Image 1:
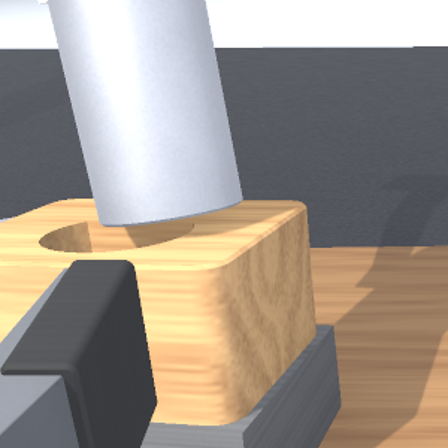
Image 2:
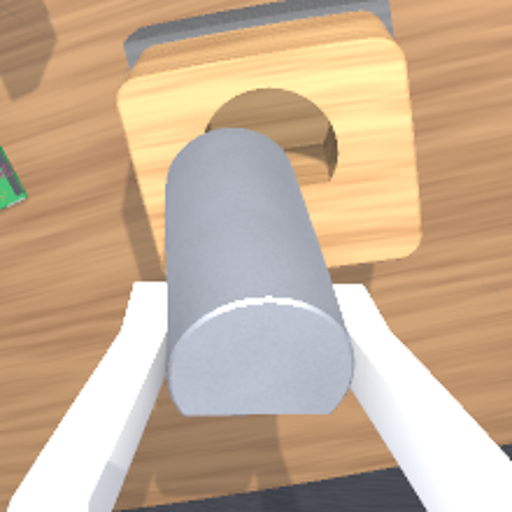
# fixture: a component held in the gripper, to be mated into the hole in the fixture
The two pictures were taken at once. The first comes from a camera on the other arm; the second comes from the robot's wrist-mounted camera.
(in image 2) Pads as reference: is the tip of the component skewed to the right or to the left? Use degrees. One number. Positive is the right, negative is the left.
0
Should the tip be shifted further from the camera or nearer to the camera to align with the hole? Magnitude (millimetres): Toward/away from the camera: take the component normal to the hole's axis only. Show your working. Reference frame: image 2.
Image 2: tip at (230,186), hole at (269,153)
Image 1: tip at (172,212), hole at (118,232)
Let g be the gap along the axis, d the offset away from image 2's camera, and s the offset to the right in image 2
s ≈ -10.1 mm
In image 2 it looks 9.2 mm out along the axis: 0.37 g + 0.93 d + 0.06 s = 9.2
In image 1 it looks 3.3 mm out along the axis: 0.98 g + 0.16 d + 0.15 s = 3.3
Solving: g = 3.4 mm, d = 9.2 mm
Final answer: 9.2 mm nearer
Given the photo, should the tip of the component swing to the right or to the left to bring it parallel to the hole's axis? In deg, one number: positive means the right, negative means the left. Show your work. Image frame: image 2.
Tip at (230,186)
50 mm back along its center line: (248,290)
If it were straight, that would be at (219,283)
The difference has a component of 29.1 px to the right
At about 4.67 px/mm, that's 29.1 / 4.67 = 6.2 mm
Its back end leans asin(6.2 / 50) = 7° that way, so its tip points to the left
Final answer: +7
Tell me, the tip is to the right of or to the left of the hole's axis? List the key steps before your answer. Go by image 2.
Tip at (230,186), hole at (269,153)
Gap along the axis ≈ 3.5 mm
Pushed straight in, it lands at (231,181)
Its miss has a component of 37.0 px to the left
Scale that way ≈ 3.68 px/mm
Offset = 37.0 / 3.68 = 10.1 mm
Final answer: left
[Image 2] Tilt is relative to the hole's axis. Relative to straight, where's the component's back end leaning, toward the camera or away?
It's leaning away from the camera.
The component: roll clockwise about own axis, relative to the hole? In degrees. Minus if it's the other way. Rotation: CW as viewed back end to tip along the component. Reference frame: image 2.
+14
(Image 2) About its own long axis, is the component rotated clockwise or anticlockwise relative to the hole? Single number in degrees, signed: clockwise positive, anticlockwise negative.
+14
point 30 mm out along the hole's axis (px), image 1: (98,106)
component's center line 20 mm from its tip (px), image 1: (155,130)
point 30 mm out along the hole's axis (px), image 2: (269,200)
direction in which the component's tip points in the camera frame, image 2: [0.00, -0.60, 0.80]
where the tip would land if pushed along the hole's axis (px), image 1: (174,226)
